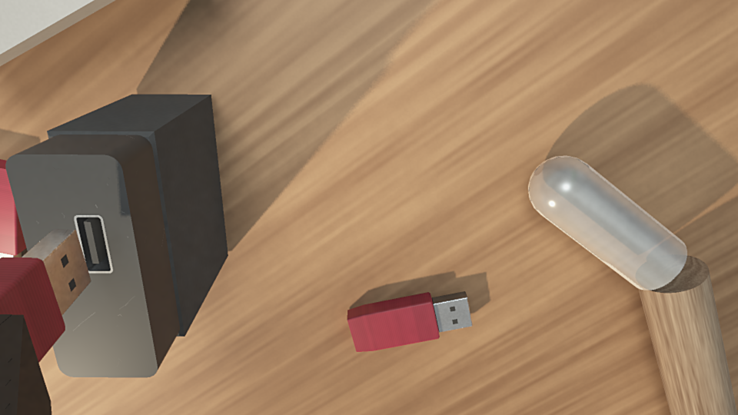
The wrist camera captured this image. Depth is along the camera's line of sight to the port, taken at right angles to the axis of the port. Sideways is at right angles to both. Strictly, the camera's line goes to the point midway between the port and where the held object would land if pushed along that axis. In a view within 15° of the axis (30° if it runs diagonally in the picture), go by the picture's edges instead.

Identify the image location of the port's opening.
(93, 244)
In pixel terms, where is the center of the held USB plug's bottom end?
(73, 255)
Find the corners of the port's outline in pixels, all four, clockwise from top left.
(75, 216), (100, 217), (111, 271), (87, 271)
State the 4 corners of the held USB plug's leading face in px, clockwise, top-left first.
(53, 228), (76, 228), (92, 281), (69, 280)
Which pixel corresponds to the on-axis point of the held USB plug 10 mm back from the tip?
(42, 286)
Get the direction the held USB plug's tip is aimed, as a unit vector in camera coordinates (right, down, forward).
[0.04, -0.47, 0.88]
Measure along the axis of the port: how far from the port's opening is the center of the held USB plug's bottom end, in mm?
7.9 mm
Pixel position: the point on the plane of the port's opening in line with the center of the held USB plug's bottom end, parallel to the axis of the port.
(93, 237)
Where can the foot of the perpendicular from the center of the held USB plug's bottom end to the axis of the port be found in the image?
(74, 262)
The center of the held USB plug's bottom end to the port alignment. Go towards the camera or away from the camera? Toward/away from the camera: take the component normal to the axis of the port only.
away
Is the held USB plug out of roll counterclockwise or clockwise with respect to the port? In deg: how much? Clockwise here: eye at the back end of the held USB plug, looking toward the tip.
0.0°
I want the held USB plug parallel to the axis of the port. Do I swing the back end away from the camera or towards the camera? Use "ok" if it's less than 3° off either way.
towards
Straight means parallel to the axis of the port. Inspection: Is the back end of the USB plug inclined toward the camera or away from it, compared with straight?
The back end is inclined 5.7° away from the camera.
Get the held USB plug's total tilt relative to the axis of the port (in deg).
6.4
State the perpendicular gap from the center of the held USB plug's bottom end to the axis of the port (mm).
1.6
